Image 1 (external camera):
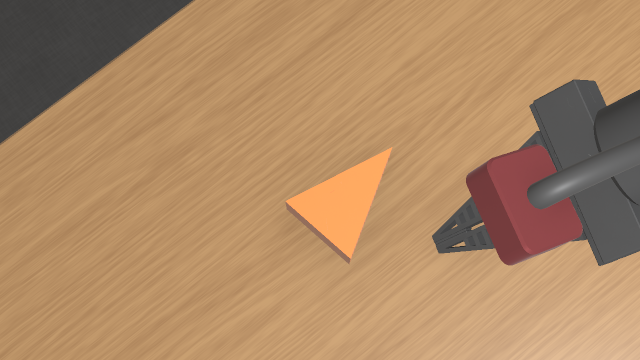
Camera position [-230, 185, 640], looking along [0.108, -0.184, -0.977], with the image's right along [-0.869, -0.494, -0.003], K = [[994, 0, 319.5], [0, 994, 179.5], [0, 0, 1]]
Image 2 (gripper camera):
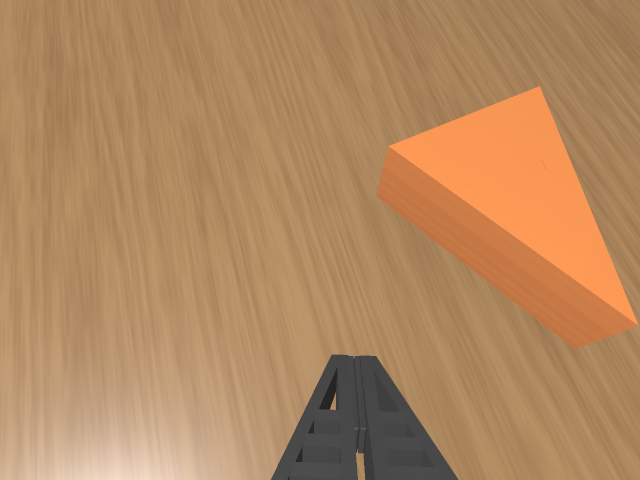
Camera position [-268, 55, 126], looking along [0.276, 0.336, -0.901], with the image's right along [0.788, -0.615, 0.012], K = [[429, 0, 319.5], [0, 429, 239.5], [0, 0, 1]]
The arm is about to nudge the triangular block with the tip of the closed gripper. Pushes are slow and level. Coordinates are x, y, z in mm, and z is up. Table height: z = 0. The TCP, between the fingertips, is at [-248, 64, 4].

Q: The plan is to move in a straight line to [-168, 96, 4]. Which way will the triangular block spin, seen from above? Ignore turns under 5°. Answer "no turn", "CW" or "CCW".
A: CW

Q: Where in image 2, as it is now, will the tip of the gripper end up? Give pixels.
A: [467, 149]

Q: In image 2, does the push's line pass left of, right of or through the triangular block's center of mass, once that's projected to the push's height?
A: Left of it
